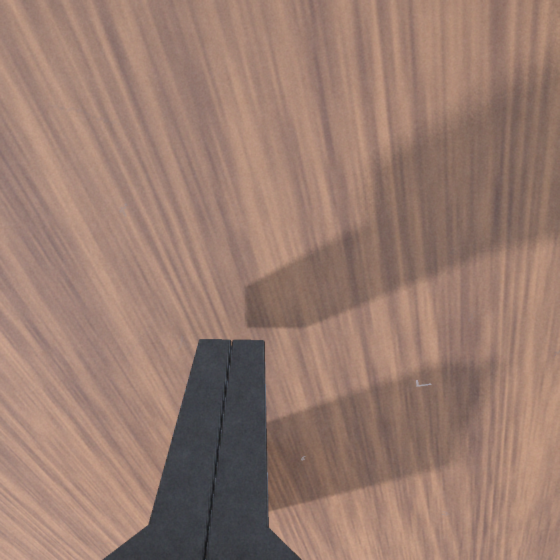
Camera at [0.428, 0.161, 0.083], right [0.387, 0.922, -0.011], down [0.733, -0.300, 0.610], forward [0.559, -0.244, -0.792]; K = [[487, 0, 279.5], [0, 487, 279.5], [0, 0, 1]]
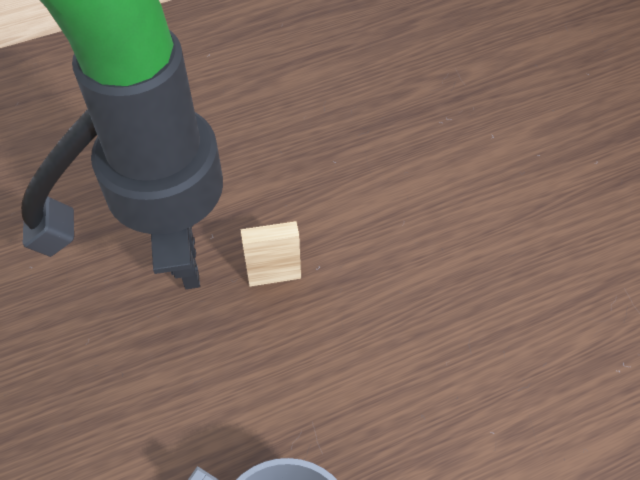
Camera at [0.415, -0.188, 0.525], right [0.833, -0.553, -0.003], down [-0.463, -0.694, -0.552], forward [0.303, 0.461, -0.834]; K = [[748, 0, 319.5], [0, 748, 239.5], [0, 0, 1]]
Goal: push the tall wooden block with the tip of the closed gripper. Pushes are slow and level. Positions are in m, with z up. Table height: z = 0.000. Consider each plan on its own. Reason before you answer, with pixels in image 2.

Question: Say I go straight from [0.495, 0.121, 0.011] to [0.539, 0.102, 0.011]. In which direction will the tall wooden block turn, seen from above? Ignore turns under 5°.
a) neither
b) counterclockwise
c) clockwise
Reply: Center of mass: [272, 255]
Path: [192, 281] to [251, 272]
The line of the push goes through the center of mass.
That leaves almost no lever to turn it.
Answer: a

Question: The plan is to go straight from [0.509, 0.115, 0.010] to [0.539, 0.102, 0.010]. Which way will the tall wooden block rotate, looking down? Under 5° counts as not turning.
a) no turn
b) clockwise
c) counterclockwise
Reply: Center of mass: [272, 255]
Path: [210, 279] to [251, 272]
The line of the push goes through the center of mass.
That leaves almost no lever to turn it.
Answer: a
